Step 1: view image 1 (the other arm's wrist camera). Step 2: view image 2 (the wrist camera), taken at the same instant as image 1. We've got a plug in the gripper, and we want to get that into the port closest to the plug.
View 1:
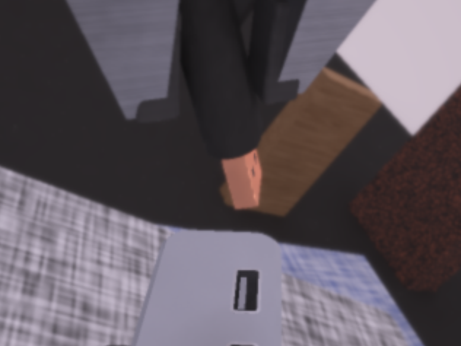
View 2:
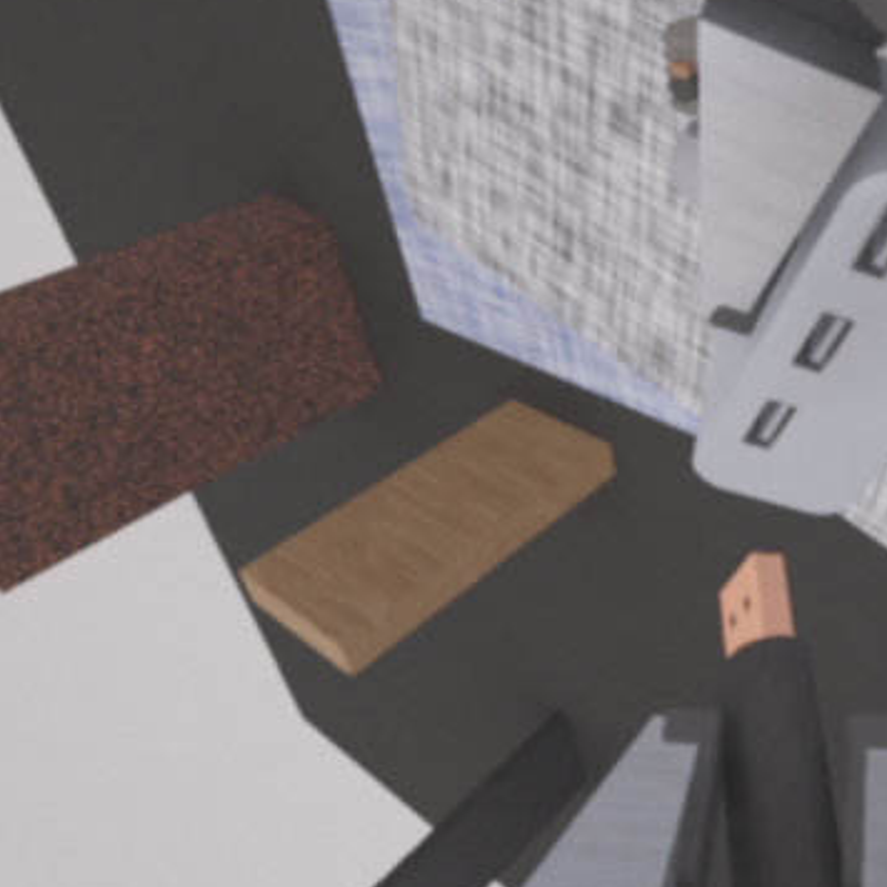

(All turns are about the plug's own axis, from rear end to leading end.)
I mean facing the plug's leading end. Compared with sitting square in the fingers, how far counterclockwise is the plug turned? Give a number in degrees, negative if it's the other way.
27
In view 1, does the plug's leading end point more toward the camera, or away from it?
away
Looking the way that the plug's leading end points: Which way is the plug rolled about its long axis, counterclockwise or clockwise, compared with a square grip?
clockwise
